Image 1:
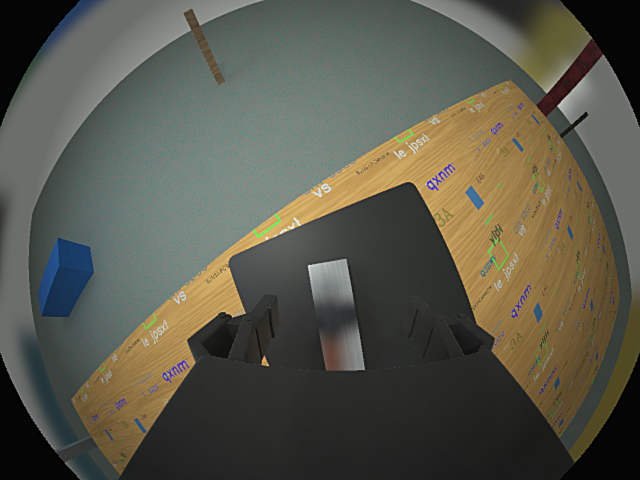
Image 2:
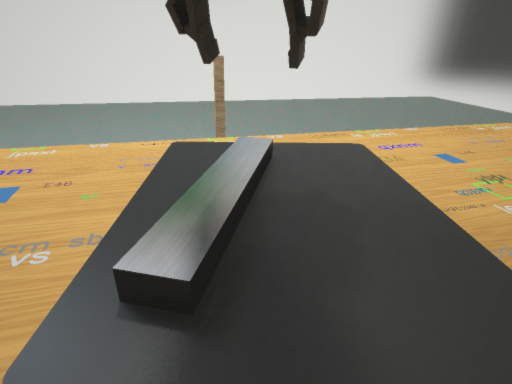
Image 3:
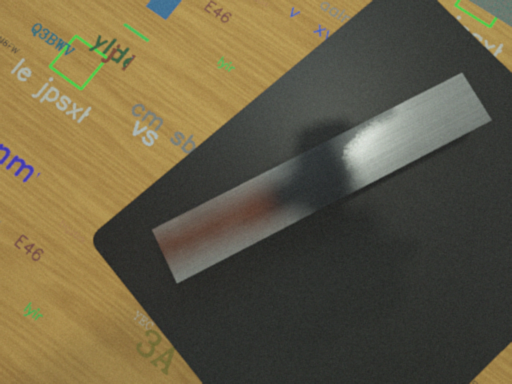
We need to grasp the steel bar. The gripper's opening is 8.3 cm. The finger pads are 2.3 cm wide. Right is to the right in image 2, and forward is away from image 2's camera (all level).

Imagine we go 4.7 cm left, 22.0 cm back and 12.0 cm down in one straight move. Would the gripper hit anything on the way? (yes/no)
yes
